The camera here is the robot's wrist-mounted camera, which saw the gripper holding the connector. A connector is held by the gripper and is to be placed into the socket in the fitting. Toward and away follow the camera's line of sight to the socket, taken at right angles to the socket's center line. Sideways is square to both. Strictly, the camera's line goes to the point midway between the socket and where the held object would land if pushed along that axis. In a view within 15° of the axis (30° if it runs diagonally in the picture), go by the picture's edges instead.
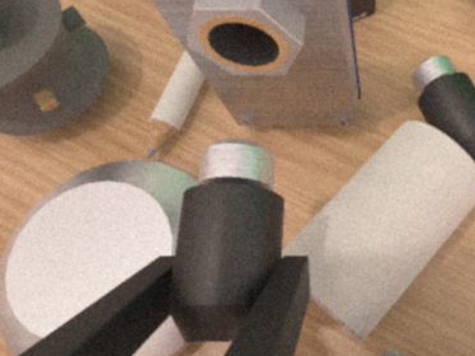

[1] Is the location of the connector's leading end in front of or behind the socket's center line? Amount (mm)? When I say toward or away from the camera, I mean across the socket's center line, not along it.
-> Behind, 5.3 mm
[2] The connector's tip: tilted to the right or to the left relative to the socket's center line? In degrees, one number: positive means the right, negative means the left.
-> -2
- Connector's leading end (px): [240, 149]
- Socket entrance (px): [244, 45]
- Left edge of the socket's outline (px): [207, 37]
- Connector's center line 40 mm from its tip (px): [225, 305]
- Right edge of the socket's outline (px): [279, 53]
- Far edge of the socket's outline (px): [242, 65]
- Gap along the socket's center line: 28.2 mm
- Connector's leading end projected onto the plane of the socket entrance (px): [251, 59]
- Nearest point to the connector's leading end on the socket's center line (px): [231, 139]
